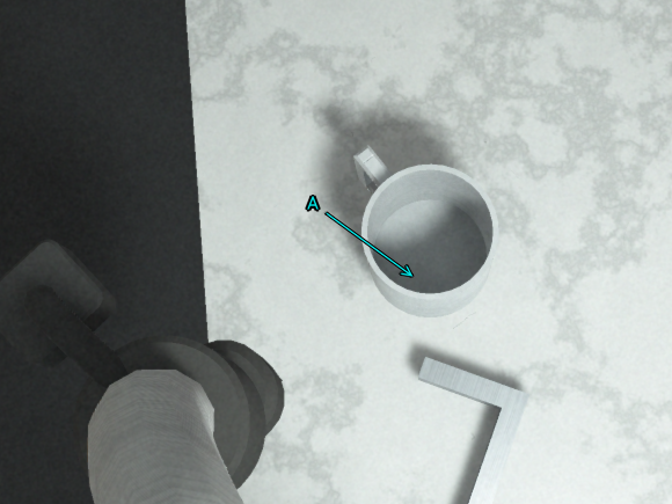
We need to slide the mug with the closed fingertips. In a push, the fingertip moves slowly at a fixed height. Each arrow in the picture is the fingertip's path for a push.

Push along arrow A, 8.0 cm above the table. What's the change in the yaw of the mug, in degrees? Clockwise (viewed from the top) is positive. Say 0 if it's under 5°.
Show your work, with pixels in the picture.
The push goes from [326, 213] to [411, 275].
In the picture, it goes mostly right.
The center of mass is at [424, 239]. Projected to the push's height, it's at [424, 229].
The push's line passes below the center of mass.
Pushing right, below the center of mass, turns it counterclockwise.
Answer: -38
